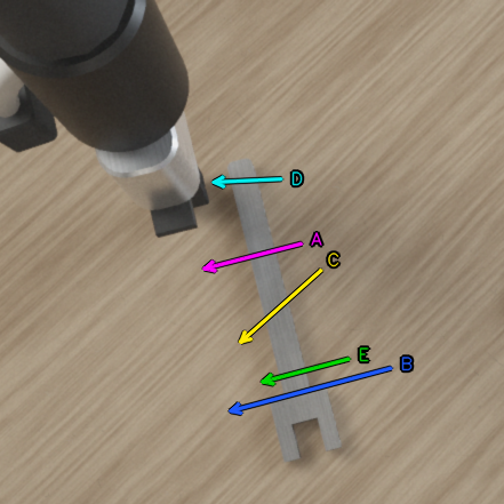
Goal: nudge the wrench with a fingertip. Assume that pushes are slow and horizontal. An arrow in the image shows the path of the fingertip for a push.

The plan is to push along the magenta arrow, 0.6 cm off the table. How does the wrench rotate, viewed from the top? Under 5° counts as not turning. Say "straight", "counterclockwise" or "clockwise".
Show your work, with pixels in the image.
The push goes from [301, 243] to [204, 268].
In the image, it goes mostly left.
The center of mass is at [278, 317].
The push's line passes above the center of mass.
Pushing left, above the center of mass, turns it counterclockwise.
Answer: counterclockwise
